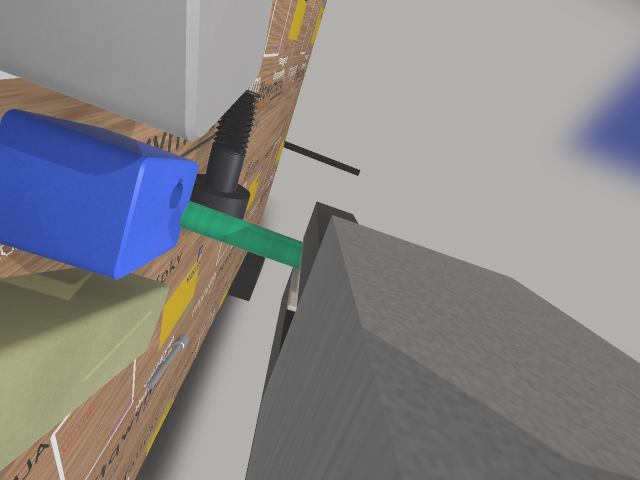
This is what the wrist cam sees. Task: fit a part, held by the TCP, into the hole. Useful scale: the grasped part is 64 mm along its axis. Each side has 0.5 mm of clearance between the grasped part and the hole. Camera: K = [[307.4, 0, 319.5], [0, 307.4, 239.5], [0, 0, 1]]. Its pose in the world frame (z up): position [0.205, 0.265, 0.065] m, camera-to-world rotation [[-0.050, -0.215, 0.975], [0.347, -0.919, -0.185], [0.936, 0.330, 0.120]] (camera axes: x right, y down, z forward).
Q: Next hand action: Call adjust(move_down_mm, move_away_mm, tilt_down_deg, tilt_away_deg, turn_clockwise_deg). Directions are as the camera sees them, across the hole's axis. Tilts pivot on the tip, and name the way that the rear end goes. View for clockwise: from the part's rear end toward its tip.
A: adjust(-5.1, -1.5, -1, 0, 5)

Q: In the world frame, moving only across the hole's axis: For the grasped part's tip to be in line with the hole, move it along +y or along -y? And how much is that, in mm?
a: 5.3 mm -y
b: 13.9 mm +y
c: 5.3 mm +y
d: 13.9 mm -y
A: c

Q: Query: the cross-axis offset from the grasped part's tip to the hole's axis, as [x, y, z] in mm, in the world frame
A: [-0.3, 5.3, 0.0]

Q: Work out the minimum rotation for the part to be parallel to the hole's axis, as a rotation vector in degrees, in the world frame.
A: [-1, 0, 0]
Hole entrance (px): (176, 196)
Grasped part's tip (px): (185, 216)
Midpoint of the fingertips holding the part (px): (316, 256)
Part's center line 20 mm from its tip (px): (246, 238)
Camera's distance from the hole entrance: 10.6 cm
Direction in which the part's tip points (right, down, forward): [-0.93, -0.34, -0.12]
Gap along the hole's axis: 4.2 mm
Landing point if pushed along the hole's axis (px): (172, 211)
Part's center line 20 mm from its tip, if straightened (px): (247, 237)
